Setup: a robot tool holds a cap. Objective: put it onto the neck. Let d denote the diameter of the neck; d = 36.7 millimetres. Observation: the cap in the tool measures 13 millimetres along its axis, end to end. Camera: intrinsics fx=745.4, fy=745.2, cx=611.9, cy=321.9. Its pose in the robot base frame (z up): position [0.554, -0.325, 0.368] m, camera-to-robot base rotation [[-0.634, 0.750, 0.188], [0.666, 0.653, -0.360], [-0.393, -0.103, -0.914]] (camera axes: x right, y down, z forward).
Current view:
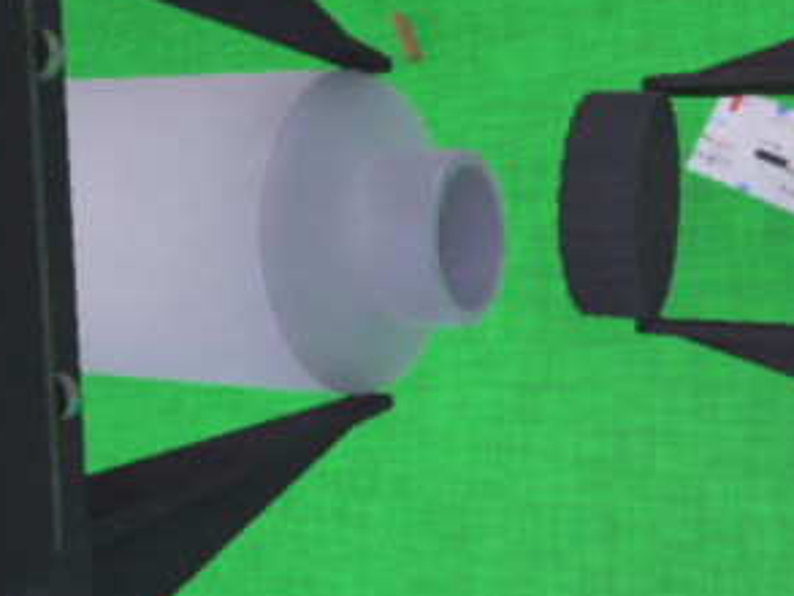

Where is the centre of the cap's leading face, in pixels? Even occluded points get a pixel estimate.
x=592, y=205
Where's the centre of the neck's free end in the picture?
x=472, y=239
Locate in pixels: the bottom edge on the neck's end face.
x=473, y=323
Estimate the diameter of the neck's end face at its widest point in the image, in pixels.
172 px
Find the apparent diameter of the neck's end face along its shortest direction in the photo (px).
74 px
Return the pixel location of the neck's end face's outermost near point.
x=431, y=240
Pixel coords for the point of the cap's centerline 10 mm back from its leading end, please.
x=643, y=207
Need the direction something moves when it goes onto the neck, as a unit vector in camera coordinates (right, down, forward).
[-0.97, -0.05, 0.25]
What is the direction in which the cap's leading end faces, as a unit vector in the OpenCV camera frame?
[-0.97, -0.07, 0.25]
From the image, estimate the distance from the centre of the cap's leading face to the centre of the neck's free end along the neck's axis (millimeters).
27.1 mm
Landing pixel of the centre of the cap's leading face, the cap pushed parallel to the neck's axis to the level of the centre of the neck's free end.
x=462, y=204
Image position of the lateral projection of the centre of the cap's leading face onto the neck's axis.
x=598, y=242
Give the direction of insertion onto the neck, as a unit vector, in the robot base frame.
[0.62, -0.77, 0.16]
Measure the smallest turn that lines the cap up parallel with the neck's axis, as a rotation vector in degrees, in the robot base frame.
[0, 0, 1]
